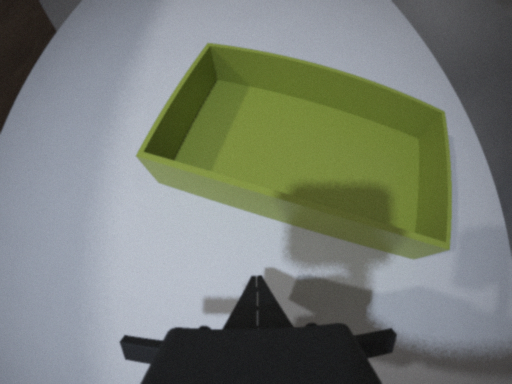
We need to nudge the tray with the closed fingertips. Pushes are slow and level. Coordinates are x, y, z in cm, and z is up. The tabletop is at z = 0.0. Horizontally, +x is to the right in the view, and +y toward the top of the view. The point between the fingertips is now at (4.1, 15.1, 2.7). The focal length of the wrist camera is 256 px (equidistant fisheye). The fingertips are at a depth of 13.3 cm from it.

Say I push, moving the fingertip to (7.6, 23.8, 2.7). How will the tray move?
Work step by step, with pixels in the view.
The push goes from (256, 289) to (310, 148).
In the view, it goes mostly up.
The center of mass is at (310, 145). Projected to the push's height, it's at (313, 136).
The push's line passes through the center of mass.
Pushing up, through the center of mass, slides it with almost no turn.
Answer: It slides along with almost no turn.
